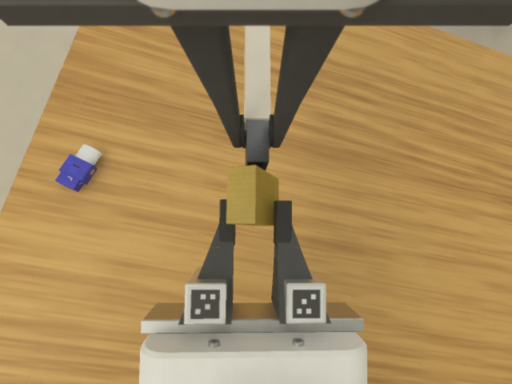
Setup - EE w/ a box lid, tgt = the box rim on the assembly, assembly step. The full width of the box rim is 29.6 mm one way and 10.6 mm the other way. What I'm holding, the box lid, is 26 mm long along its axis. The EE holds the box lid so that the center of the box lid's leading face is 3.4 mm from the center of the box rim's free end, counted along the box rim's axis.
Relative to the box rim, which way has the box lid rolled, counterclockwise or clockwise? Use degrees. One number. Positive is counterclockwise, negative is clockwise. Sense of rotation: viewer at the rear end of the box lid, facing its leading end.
26
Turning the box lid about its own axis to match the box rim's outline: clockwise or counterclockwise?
clockwise
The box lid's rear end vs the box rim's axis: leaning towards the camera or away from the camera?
away
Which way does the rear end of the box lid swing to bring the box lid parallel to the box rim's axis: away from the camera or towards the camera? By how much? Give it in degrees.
towards, 2°
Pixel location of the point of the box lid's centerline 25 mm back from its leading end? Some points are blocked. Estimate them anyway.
[254, 223]
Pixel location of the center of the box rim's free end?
[256, 169]
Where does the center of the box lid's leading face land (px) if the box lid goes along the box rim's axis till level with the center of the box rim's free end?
[255, 166]
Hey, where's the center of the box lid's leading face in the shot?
[255, 173]
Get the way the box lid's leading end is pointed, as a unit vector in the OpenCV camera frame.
[0.01, -0.99, 0.15]
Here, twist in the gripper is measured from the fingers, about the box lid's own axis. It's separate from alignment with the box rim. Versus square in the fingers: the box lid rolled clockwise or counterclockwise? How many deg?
counterclockwise, 26°
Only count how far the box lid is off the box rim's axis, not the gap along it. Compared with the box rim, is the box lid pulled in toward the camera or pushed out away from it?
Pulled in
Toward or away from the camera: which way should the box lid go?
Away from the camera
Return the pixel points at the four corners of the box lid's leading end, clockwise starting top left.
[227, 167], [255, 164], [278, 178], [255, 180]
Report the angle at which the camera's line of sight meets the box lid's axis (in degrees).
78°
